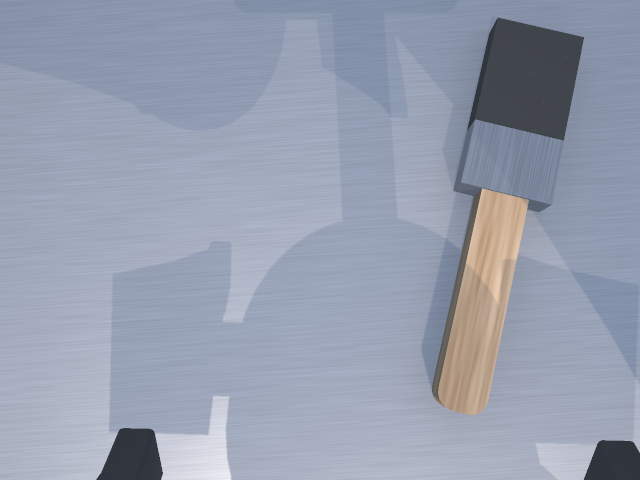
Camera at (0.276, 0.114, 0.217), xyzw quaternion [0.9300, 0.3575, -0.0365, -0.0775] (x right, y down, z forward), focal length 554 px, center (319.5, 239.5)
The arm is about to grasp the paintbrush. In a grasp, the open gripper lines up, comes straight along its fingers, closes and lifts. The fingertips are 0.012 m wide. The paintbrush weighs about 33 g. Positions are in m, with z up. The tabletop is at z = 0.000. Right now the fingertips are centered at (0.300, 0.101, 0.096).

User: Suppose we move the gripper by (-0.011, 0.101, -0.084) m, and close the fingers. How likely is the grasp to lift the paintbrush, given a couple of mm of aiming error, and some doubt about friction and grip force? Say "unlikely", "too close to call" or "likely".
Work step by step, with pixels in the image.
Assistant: Open fingertips: (391, 181) and (625, 185)
Their height above the table: 0.011 m
Way in: clear.
The fingers overlap it by 0.007 m from their tips.
Width at the pads: 0.035 m
Once gripped, the pads press on it about 10° from head-on.
Weight: about 33 g
Center of mass: (502, 188)
The pads can hold that.
Answer: likely
